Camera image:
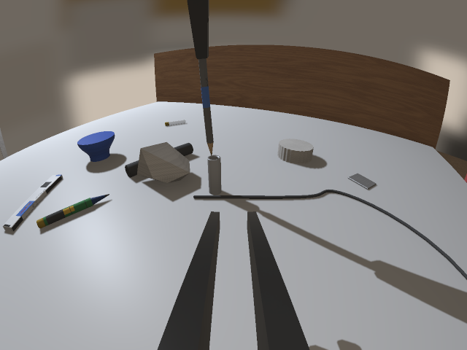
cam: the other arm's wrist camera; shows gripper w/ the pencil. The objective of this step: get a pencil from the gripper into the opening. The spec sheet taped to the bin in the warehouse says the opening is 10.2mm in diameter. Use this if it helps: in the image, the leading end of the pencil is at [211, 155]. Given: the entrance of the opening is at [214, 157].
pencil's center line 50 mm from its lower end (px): [207, 113]
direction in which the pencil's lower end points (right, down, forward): [0.05, 0.85, 0.53]
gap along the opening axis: 0.0002 m
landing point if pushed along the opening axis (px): [211, 155]
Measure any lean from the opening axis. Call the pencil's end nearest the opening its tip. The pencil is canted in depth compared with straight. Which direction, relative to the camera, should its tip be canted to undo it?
Toward the camera
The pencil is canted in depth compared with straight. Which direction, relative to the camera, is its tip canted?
Away from the camera
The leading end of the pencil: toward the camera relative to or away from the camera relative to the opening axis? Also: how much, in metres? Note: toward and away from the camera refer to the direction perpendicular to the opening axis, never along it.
Can't tell exactly from this view: somewhere between 0.0050 m toward and 0.0080 m away. I'd look again from closer, or from another side.
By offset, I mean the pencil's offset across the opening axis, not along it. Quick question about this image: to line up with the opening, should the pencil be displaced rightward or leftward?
It should be displaced rightward.
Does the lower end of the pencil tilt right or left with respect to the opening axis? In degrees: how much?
right, 4°
